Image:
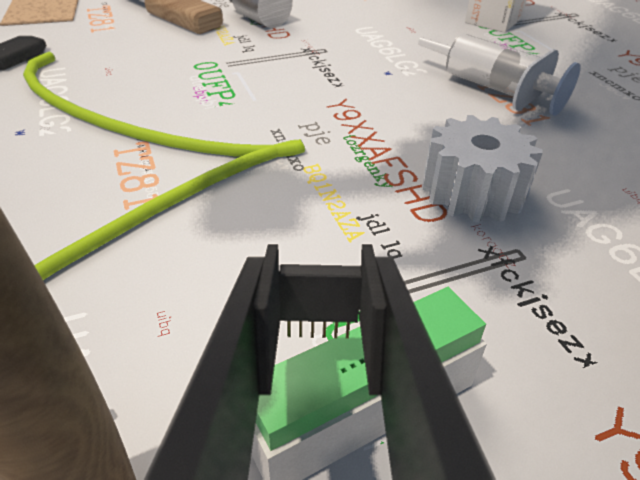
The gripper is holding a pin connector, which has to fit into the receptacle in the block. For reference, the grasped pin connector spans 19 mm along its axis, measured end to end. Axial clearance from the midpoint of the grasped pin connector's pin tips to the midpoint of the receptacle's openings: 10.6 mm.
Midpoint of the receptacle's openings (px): (366, 359)
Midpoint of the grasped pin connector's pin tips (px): (318, 336)
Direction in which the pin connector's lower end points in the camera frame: [-0.03, 0.80, 0.60]
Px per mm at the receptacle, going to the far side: 3.5
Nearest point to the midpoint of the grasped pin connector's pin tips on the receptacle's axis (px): (370, 330)
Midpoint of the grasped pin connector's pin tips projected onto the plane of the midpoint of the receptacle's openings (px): (317, 365)
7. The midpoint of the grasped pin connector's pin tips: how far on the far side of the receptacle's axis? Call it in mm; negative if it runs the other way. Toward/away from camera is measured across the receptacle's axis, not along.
-2.9
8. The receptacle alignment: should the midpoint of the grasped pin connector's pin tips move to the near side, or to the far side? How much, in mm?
2.9 mm to the far side
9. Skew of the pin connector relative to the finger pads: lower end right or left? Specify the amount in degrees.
2° left
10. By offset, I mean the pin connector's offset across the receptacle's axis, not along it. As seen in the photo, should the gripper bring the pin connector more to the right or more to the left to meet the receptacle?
It should bring it more to the right.
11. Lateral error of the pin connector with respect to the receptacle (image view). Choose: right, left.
Left
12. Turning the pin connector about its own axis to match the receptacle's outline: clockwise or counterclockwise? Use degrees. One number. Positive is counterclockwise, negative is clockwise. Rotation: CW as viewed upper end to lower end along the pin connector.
30
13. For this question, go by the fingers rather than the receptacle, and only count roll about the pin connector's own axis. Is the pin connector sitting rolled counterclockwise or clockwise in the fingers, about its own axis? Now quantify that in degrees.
0°
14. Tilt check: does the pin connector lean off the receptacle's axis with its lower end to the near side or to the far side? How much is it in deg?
5° to the near side
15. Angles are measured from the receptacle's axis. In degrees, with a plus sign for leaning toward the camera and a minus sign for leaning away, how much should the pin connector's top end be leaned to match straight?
+5°
